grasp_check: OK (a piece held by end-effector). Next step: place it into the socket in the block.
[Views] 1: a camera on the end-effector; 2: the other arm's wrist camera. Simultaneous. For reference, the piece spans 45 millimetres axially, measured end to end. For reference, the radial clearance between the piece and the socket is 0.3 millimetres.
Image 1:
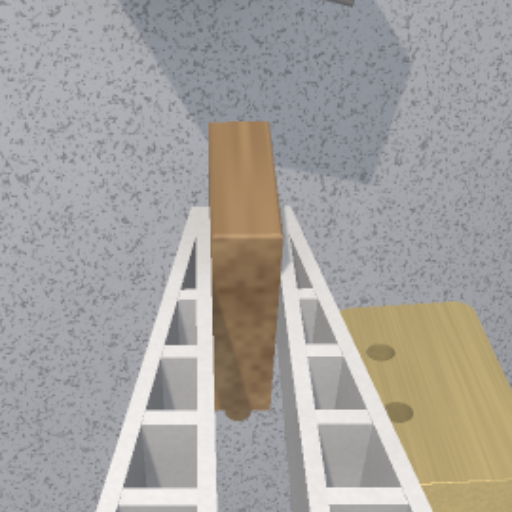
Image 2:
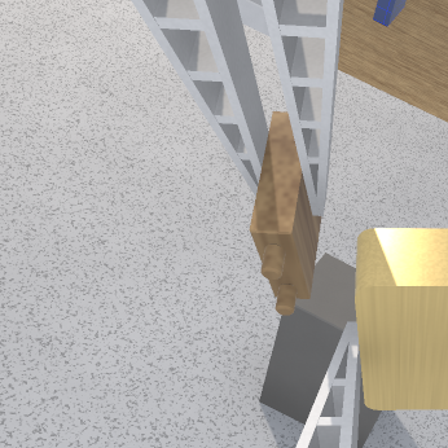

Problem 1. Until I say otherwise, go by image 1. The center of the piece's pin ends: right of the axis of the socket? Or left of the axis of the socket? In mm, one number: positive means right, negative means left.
-27.8

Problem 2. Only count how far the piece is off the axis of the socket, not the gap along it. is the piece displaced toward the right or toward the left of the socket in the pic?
toward the left

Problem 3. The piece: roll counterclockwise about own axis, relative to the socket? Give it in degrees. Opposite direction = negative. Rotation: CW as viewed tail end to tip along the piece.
0

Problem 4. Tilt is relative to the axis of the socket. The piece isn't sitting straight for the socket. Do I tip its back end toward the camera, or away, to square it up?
Away

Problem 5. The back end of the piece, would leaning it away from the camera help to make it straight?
Yes

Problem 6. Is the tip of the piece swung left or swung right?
It's swung left.

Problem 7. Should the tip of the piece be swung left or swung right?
It should be swung right.
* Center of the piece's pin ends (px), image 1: (236, 375)
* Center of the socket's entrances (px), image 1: (388, 380)
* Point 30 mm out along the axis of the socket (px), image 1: (396, 241)
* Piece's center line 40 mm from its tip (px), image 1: (242, 201)
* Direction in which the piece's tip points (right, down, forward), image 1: [0.01, 0.74, 0.68]
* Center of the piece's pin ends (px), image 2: (278, 294)
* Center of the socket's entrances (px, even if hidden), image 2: (391, 305)
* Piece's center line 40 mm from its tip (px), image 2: (298, 169)
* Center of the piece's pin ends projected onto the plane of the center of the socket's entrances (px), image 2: (276, 305)
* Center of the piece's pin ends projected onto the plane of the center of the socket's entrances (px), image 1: (237, 390)

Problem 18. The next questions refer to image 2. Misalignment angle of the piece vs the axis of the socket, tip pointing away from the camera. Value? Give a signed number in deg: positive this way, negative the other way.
+9
